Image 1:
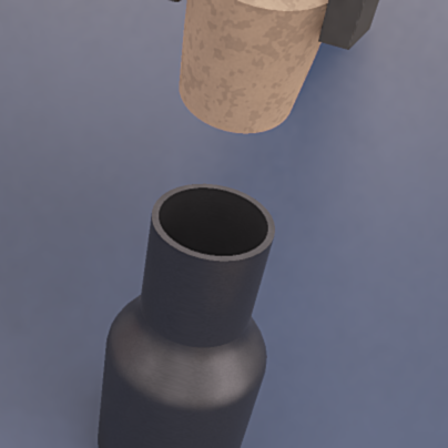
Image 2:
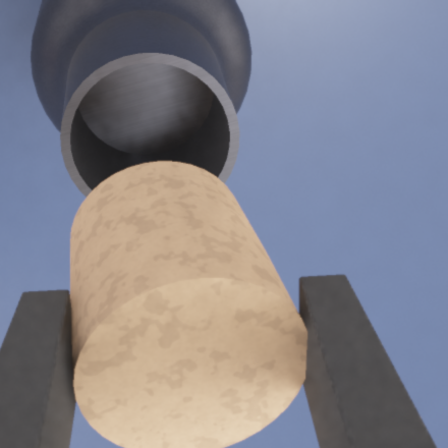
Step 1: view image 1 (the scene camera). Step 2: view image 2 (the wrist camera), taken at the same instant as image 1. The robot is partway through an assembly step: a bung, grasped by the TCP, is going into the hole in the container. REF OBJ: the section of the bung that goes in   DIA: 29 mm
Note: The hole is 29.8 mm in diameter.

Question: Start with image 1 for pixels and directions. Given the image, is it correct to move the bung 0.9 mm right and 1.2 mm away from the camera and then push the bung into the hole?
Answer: No. Tilt the bung's tail end 3° left and 10° away from the camera, pivoting on its leading end. Then make that move, and guide it straight in.

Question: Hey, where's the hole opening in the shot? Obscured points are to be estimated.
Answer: x=213, y=220

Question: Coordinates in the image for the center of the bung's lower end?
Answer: x=235, y=92

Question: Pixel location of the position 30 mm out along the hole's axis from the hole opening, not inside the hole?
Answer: x=234, y=117

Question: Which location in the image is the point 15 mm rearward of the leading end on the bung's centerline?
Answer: x=251, y=34

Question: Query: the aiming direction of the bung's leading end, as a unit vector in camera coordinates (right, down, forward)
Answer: [-0.09, 0.49, 0.87]

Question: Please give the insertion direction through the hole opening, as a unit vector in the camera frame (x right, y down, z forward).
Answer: [-0.08, 0.64, 0.77]

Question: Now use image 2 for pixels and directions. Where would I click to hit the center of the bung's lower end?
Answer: x=157, y=236

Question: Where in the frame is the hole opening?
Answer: x=150, y=141

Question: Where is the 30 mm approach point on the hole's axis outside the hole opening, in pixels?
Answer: x=157, y=209

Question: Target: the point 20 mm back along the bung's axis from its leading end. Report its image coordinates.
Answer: x=179, y=319

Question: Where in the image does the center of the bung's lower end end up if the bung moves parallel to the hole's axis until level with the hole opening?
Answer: x=148, y=149

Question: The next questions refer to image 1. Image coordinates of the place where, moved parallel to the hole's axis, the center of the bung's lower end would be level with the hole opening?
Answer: x=209, y=222

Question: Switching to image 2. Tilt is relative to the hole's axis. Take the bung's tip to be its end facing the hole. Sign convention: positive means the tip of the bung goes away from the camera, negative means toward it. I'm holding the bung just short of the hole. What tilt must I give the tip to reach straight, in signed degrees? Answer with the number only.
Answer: 9
